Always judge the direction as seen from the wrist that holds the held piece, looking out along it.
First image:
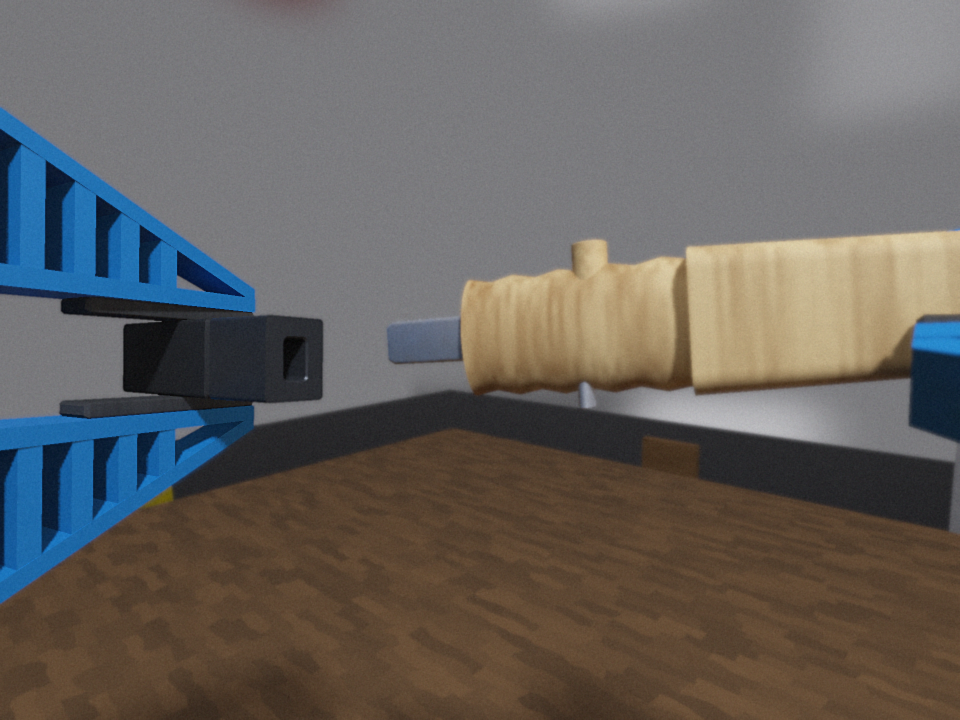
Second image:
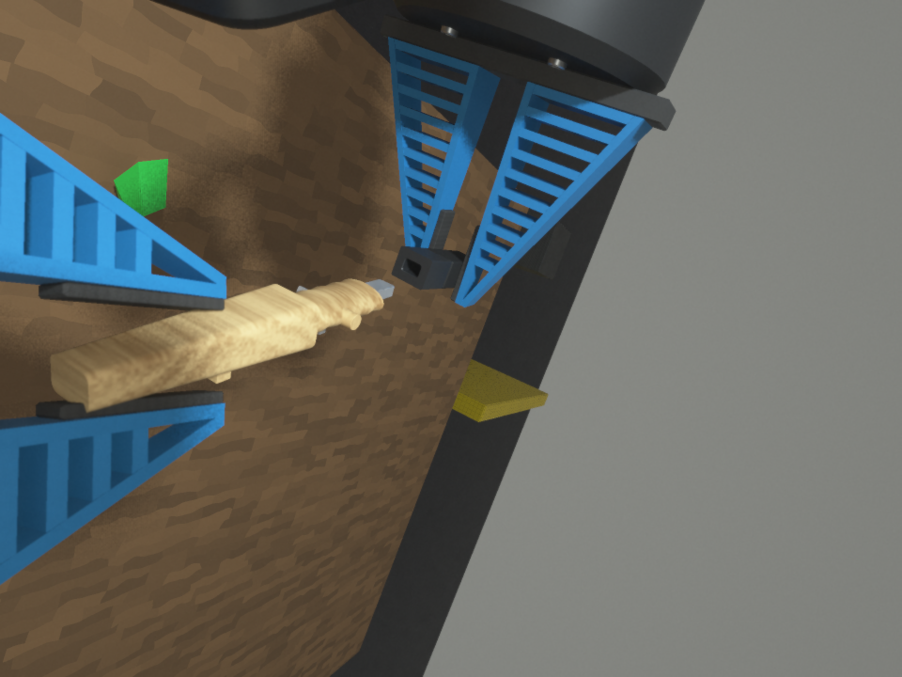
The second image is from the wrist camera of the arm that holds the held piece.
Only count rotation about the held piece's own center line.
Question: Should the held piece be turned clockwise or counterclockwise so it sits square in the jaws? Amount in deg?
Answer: 25.1° counterclockwise

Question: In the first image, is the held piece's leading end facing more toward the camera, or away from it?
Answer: Away
